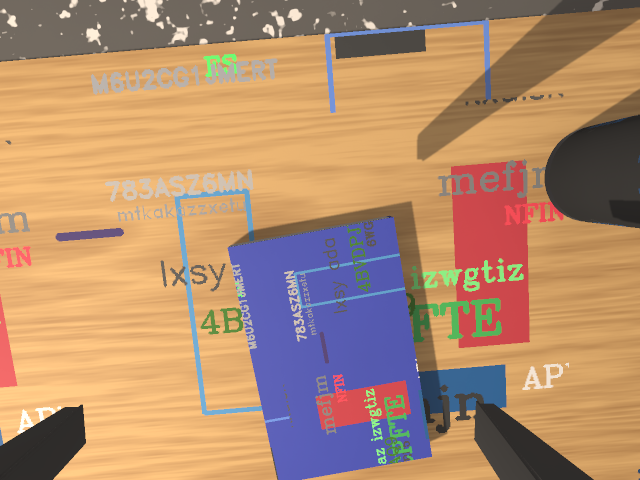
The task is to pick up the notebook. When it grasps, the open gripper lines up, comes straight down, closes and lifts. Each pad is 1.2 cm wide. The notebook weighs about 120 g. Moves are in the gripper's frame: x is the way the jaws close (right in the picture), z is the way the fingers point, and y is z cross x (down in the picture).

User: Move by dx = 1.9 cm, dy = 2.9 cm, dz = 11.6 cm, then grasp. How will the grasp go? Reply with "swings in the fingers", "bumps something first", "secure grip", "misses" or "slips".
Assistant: secure grip

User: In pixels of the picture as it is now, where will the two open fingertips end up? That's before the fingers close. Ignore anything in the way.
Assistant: (237, 353) and (426, 351)

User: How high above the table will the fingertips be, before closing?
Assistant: 0.5 cm

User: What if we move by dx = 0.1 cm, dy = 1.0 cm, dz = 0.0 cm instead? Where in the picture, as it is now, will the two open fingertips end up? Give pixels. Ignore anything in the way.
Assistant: (90, 455) and (476, 451)

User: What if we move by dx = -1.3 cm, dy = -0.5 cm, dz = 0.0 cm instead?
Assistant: (37, 408) and (430, 404)
